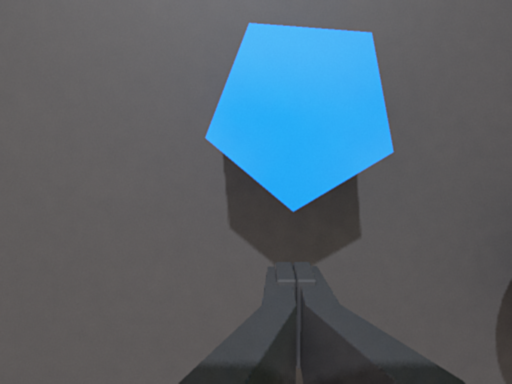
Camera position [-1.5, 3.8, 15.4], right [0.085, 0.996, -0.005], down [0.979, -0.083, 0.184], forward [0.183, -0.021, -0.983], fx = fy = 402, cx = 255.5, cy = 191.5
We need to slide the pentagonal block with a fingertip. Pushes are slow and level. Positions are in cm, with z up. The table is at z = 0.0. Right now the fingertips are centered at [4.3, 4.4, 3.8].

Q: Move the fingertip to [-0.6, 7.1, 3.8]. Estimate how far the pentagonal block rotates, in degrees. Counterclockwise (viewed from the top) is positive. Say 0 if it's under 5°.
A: 23

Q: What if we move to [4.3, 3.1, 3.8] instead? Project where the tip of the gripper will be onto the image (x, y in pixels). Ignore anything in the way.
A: [250, 305]

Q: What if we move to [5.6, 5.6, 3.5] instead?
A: [331, 331]
